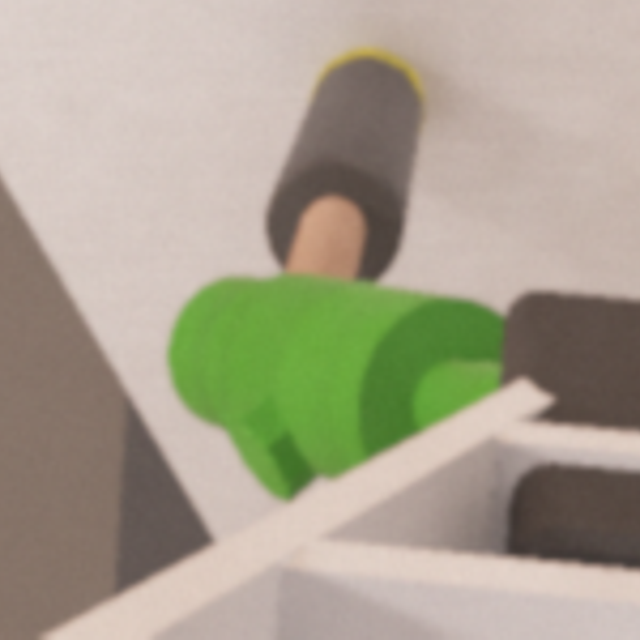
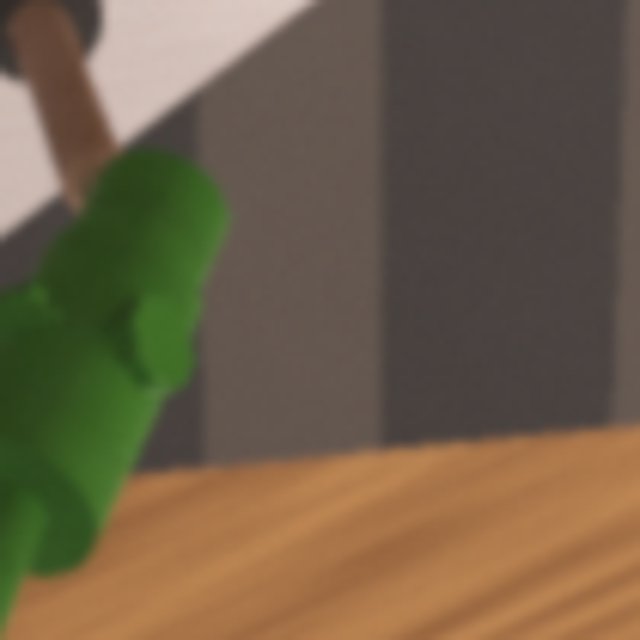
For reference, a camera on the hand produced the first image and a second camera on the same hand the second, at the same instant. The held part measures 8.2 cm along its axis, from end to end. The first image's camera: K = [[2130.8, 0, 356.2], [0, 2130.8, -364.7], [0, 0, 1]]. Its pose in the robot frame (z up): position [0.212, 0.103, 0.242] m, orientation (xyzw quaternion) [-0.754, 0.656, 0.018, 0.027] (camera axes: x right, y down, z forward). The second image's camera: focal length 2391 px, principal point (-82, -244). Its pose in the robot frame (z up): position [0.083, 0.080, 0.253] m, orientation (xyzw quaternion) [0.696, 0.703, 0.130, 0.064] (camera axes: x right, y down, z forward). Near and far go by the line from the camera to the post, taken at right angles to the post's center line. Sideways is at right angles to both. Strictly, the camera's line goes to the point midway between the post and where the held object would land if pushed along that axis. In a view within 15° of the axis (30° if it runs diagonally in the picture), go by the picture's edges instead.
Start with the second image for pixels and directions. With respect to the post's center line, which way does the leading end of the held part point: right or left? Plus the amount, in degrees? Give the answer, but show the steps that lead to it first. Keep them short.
Leading end at (162, 201)
30 mm back along its center line: (18, 491)
If it were straight, that would be at (254, 419)
The difference has a component of 248.9 px left
At about 15.8 px/mm, that's 248.9 / 15.8 = 15.8 mm
Its tail end leans asin(15.8 / 30) = 32° that way, so its leading end points right
Answer: 32° right
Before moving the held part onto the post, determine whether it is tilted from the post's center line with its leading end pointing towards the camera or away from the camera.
Towards
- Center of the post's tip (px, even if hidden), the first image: (300, 346)
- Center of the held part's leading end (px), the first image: (233, 351)
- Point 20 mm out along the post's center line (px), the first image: (271, 450)
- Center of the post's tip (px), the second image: (98, 188)
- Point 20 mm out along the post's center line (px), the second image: (146, 321)
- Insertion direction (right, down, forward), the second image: [-0.09, -0.27, 0.96]
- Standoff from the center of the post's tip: 2.7 mm
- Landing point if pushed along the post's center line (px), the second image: (156, 185)
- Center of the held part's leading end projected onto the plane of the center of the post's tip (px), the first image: (238, 338)
